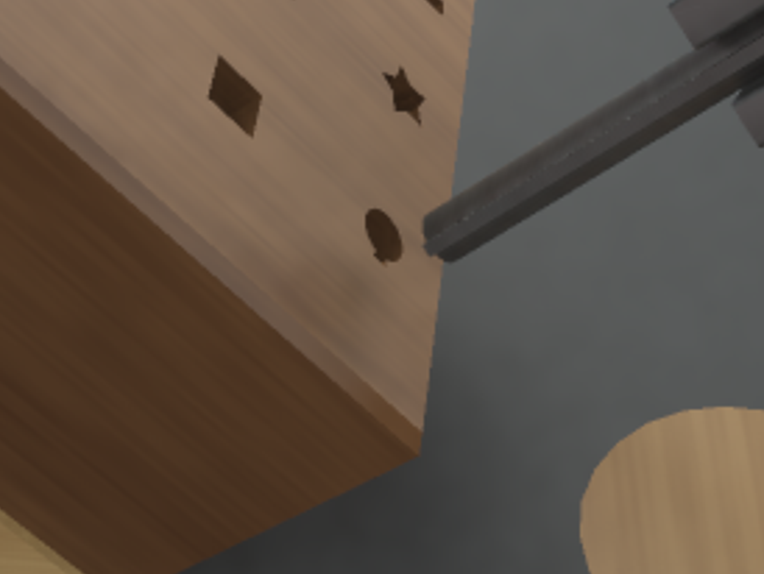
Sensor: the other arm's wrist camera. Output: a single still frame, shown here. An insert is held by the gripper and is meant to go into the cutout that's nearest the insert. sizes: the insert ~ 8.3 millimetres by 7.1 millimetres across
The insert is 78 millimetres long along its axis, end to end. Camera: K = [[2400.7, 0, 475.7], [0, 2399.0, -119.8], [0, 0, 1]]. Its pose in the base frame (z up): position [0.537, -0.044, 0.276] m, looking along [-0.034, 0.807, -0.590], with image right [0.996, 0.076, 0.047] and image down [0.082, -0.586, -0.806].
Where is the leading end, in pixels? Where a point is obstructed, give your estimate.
(440, 238)
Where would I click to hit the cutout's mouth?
(383, 235)
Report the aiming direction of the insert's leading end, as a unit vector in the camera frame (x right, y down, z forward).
[-0.73, 0.51, 0.46]
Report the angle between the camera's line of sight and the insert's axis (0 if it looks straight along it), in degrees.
57
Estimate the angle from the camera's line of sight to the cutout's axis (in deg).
59
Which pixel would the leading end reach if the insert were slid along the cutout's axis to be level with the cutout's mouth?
(379, 270)
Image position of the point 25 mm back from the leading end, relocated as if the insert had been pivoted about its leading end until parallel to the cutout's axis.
(596, 155)
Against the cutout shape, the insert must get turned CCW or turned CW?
CCW
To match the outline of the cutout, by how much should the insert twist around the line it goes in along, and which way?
Anticlockwise, 27°.
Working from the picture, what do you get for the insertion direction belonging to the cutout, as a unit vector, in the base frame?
[-0.75, 0.00, -0.66]
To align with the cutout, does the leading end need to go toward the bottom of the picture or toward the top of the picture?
Up
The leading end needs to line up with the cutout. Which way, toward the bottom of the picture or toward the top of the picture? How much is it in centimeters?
0.4 cm up
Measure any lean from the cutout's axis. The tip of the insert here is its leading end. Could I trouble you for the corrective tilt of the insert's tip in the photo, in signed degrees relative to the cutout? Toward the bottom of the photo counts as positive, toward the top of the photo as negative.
-3°
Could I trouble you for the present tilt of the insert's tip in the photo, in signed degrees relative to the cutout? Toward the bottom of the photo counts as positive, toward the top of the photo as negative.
+3°
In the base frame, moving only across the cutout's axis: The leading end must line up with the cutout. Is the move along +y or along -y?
+y
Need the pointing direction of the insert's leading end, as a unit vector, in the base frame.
[-0.70, 0.02, -0.72]
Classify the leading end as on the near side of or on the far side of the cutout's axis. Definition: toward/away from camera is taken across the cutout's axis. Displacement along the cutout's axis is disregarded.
Near side
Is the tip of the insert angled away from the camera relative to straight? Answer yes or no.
yes
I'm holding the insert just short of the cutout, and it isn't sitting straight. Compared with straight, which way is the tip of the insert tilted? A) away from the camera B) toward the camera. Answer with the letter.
A
